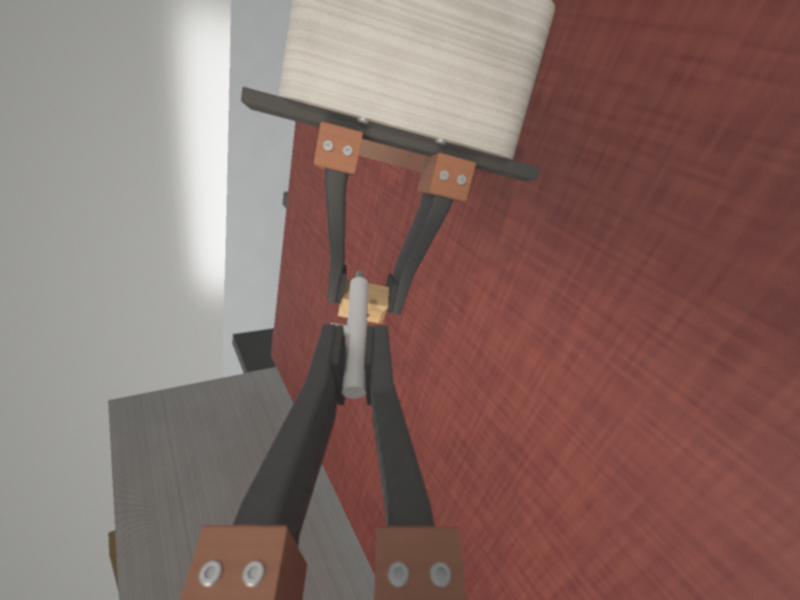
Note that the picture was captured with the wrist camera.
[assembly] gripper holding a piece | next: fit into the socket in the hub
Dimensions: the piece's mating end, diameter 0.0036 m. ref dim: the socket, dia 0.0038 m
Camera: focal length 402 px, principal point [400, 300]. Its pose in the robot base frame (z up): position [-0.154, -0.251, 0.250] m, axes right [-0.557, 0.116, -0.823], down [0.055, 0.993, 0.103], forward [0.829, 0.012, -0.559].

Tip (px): [359, 273]
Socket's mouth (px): [365, 315]
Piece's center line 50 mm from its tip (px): [354, 381]
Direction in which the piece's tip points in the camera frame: [-0.04, -0.71, 0.70]
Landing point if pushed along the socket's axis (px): [361, 258]
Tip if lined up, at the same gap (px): [364, 329]
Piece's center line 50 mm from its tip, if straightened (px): [348, 381]

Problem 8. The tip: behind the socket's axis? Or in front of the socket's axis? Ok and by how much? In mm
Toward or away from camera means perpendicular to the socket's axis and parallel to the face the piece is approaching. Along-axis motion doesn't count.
In front, 34 mm

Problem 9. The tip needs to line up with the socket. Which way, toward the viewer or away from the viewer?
Away

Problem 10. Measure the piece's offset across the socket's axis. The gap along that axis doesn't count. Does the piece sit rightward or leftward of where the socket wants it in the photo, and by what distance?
Leftward, 4 mm

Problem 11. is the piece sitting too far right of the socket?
no

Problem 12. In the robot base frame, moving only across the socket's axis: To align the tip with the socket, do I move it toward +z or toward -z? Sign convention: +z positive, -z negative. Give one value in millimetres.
-11

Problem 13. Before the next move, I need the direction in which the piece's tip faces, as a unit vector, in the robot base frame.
[0.56, -0.70, -0.43]

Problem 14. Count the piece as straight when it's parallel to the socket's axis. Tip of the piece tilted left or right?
Left

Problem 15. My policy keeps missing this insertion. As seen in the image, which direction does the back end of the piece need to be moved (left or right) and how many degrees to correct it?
Left, 2 degrees

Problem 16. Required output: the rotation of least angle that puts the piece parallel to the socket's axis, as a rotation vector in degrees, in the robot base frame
[1, 1, -1]
